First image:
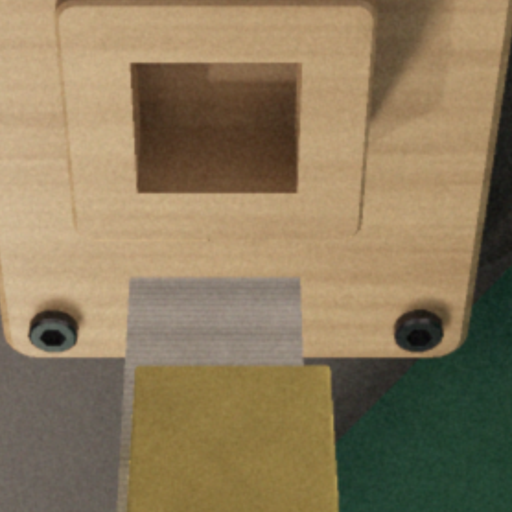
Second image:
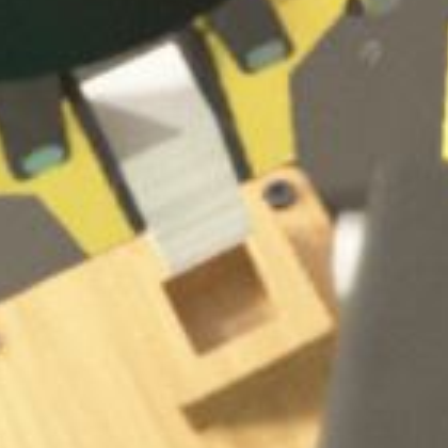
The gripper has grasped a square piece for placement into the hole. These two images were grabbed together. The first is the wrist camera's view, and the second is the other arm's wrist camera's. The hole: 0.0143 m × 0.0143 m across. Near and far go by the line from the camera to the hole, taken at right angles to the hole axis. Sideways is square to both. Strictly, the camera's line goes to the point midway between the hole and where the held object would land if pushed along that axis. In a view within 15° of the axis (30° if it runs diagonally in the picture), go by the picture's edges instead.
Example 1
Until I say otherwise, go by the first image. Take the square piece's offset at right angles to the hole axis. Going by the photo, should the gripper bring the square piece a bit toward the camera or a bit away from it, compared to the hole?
A bit away from the camera, 1 mm.

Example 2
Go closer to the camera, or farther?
Farther.
